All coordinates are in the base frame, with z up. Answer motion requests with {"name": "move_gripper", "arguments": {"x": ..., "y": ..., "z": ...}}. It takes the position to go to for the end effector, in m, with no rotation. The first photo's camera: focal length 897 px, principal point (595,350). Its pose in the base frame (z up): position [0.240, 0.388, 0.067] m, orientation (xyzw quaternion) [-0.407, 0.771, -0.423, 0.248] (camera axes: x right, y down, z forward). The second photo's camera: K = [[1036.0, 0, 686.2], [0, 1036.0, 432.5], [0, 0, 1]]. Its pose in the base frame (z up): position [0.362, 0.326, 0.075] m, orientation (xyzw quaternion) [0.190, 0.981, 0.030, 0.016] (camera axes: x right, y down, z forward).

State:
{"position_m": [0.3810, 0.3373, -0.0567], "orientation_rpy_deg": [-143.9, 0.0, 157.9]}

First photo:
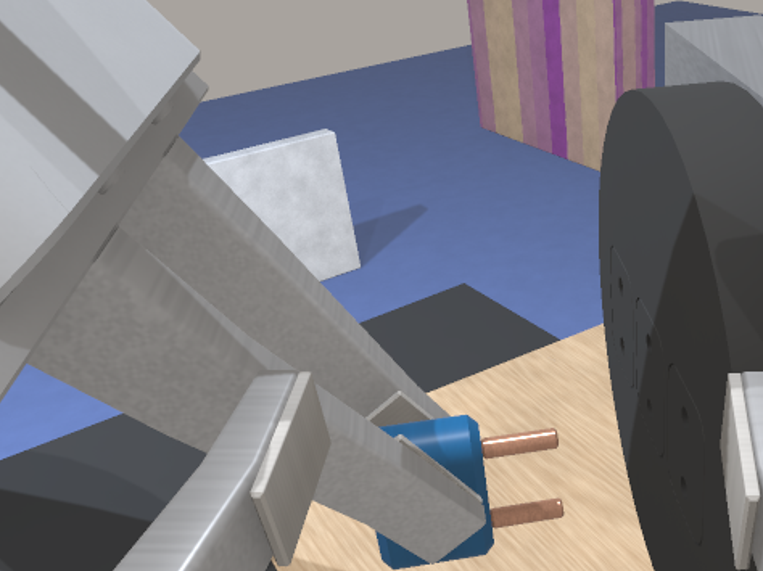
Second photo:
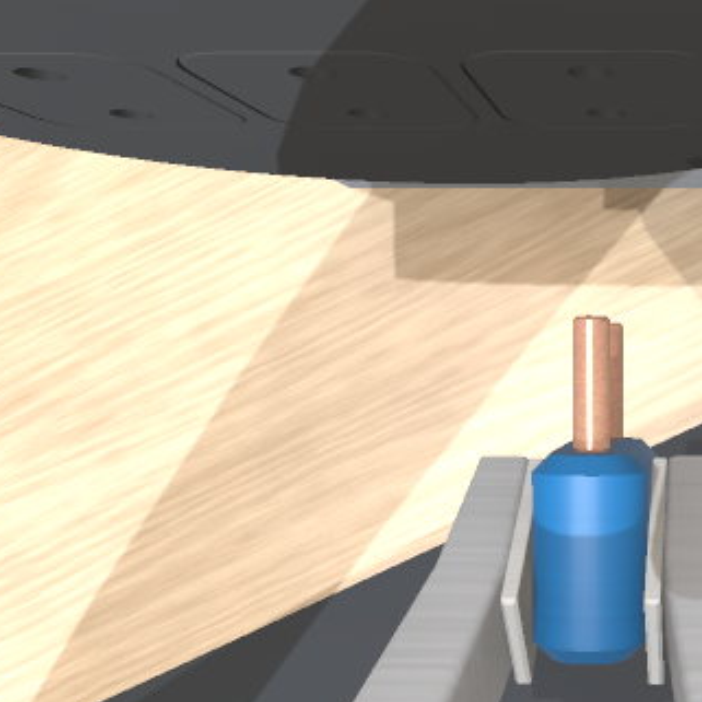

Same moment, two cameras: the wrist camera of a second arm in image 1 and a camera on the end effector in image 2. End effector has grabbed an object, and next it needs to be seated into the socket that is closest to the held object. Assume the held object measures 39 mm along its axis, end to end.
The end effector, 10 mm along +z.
{"name": "move_gripper", "arguments": {"x": 0.3810, "y": 0.3373, "z": -0.0467}}
